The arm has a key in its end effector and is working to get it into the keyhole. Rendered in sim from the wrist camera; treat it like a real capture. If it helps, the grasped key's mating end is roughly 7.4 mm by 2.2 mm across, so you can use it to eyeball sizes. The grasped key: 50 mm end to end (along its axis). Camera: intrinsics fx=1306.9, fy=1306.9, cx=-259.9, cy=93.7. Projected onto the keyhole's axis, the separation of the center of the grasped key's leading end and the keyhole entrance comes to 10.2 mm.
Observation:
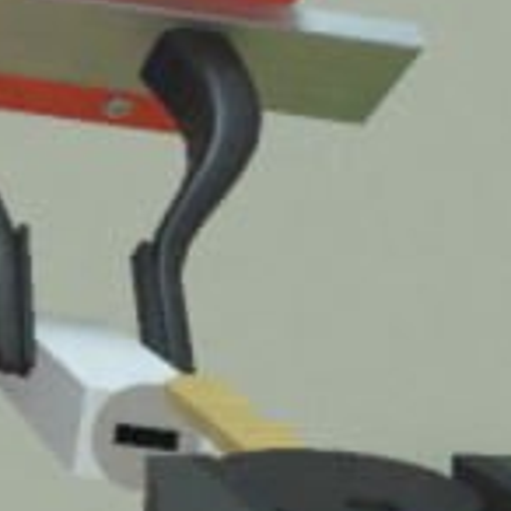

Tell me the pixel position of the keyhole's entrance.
[146, 437]
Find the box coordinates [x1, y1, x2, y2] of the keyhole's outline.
[112, 422, 180, 452]
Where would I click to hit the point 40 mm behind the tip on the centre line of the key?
[337, 500]
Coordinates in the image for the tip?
[188, 384]
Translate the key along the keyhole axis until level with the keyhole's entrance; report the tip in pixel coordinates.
[157, 361]
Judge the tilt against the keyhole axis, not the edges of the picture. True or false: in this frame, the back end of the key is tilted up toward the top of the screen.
True
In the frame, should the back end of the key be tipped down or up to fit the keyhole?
down
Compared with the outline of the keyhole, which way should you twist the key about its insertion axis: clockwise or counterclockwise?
Twist it clockwise.
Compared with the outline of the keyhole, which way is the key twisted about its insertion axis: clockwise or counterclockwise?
It's twisted counterclockwise.
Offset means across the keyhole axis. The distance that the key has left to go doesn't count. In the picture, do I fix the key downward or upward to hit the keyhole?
Fix it downward in the picture.
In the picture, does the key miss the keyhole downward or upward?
It misses upward in the picture.
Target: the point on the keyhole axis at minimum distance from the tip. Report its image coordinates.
[176, 465]
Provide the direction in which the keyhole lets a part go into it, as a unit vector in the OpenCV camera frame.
[-0.03, -0.05, 1.00]
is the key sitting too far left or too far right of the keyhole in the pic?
too far right
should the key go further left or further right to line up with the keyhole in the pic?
further left
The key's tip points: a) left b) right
b
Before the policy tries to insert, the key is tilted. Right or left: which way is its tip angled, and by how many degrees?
Right, 4 degrees
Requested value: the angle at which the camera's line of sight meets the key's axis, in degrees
21°
